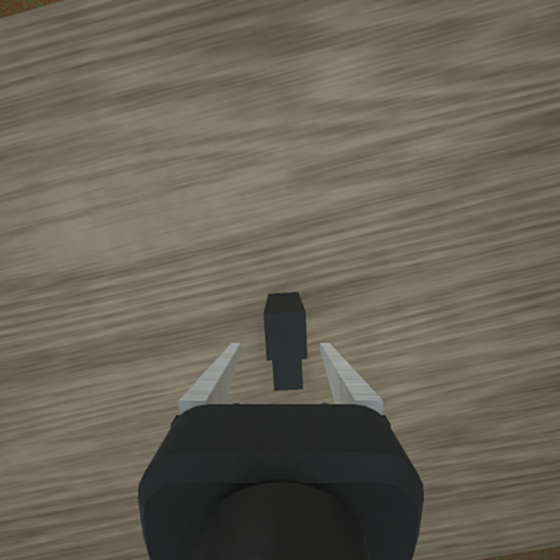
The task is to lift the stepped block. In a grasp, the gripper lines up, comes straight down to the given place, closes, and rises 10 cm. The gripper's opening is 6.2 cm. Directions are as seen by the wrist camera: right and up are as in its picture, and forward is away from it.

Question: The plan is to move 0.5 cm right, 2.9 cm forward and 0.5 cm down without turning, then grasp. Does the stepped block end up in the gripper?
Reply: Yes

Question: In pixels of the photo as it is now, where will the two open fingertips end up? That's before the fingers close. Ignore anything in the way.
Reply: [252, 342] and [319, 342]

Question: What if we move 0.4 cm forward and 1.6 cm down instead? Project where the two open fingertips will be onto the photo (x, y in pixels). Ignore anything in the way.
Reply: [241, 364] and [319, 363]

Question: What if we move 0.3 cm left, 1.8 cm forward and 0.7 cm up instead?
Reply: [241, 331] and [312, 331]

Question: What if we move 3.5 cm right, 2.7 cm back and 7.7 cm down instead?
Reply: [286, 475] and [380, 475]

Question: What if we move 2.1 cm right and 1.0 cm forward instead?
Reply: [268, 342] and [342, 342]

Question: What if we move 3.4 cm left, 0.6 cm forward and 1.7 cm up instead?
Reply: [200, 323] and [276, 323]

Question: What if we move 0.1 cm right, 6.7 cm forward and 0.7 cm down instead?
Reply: [253, 333] and [309, 333]

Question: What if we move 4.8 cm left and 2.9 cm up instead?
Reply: [179, 308] and [258, 308]
